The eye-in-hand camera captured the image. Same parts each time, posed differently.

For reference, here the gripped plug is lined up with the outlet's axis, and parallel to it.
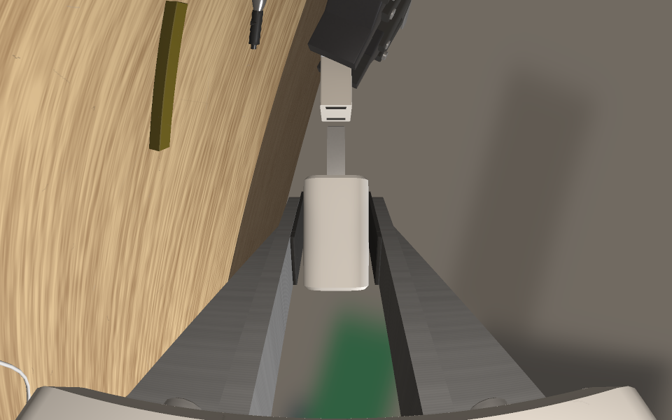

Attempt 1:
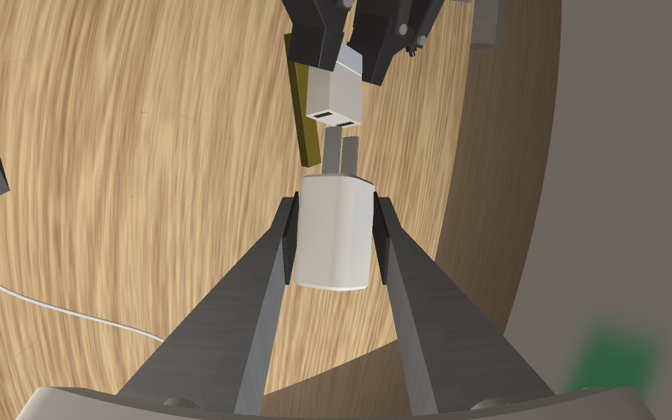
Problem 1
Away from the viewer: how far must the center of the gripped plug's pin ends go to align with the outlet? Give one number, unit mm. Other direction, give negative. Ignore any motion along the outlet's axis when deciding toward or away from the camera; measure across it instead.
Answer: -4.5
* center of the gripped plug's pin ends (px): [342, 132]
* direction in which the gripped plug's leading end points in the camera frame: [0.07, -0.99, 0.10]

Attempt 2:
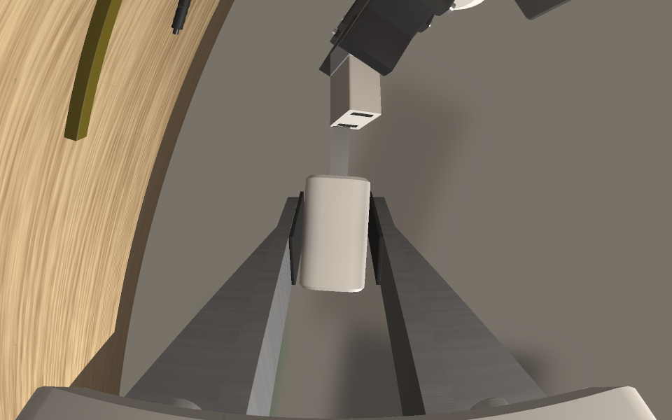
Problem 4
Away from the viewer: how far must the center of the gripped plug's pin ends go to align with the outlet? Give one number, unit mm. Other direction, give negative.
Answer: -11.7
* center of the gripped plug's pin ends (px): [341, 131]
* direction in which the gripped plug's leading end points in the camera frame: [0.06, -1.00, 0.06]

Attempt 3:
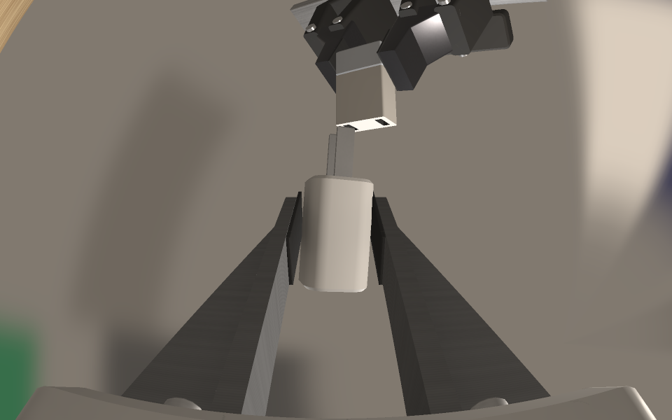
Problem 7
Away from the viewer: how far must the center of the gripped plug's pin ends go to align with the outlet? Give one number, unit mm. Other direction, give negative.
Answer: -5.3
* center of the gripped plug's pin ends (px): [341, 131]
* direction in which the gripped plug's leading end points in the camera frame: [0.07, -1.00, 0.04]

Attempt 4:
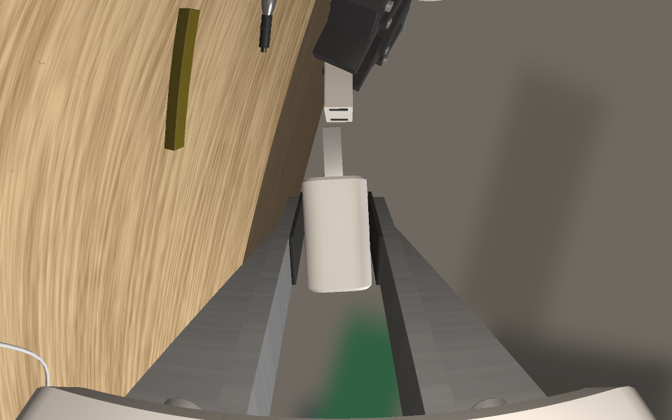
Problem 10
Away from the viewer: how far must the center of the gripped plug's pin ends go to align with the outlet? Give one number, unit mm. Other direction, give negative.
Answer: 14.8
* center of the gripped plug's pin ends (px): [331, 131]
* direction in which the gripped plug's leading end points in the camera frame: [-0.05, -1.00, 0.04]

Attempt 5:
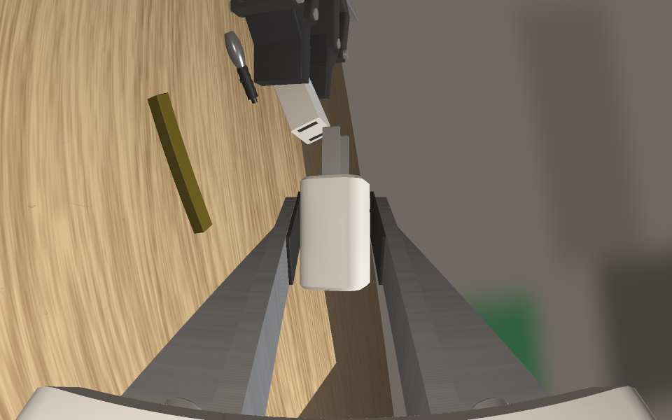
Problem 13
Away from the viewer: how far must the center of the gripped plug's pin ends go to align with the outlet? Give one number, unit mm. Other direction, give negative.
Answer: -2.2
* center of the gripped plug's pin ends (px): [336, 131]
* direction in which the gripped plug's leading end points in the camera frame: [0.00, -1.00, 0.08]

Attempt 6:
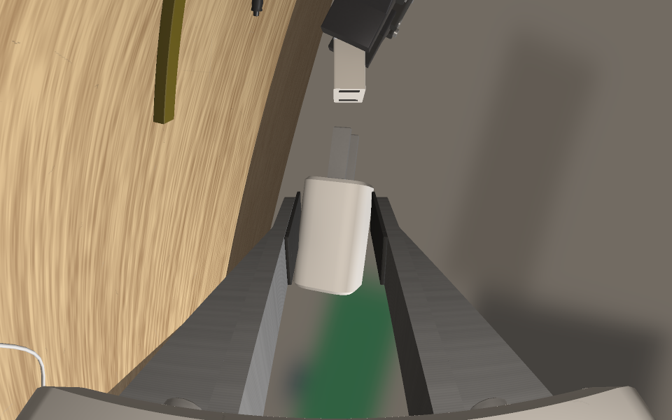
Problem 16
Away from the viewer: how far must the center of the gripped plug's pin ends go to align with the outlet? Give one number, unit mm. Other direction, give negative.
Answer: 2.0
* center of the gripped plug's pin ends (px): [346, 130]
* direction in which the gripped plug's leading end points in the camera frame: [0.12, -0.99, -0.03]

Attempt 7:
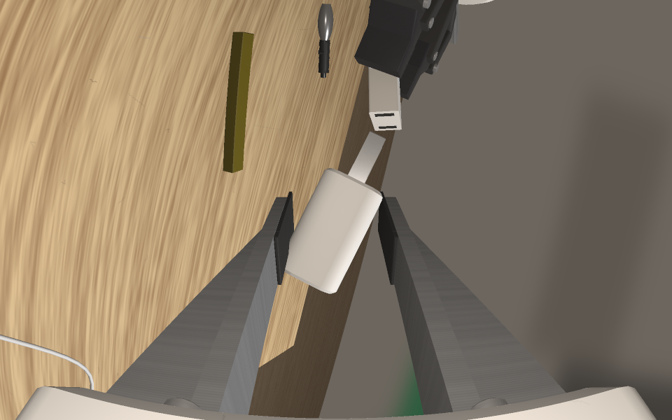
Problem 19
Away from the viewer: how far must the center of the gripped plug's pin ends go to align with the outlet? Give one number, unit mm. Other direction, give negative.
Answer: 7.3
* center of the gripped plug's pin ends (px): [376, 139]
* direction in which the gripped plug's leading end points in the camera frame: [0.45, -0.89, 0.04]
